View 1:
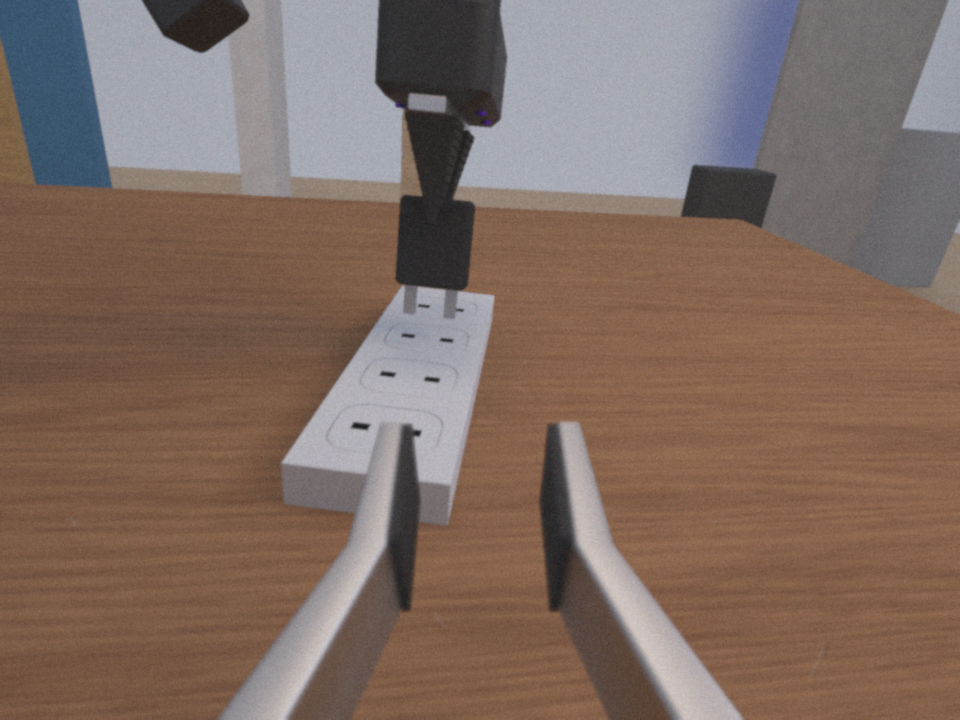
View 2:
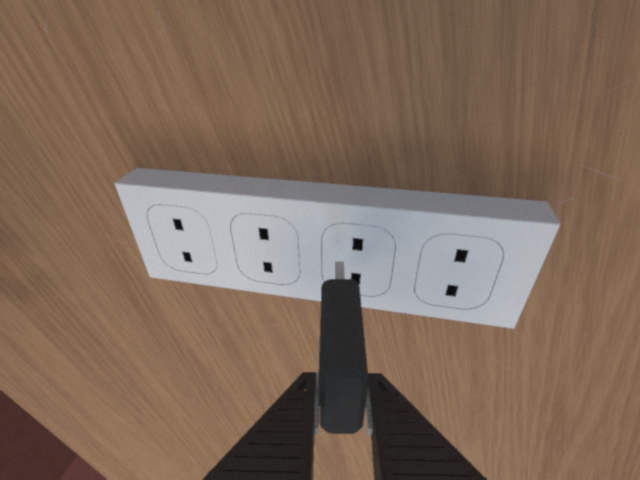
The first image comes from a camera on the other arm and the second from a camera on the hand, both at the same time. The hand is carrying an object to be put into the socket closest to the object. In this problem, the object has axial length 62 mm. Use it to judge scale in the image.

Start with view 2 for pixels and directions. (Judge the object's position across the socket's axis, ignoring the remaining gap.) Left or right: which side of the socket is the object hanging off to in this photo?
left
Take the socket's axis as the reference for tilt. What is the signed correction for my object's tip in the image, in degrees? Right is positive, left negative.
10°
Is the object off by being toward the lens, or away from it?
Away from the lens, 2.3 mm.
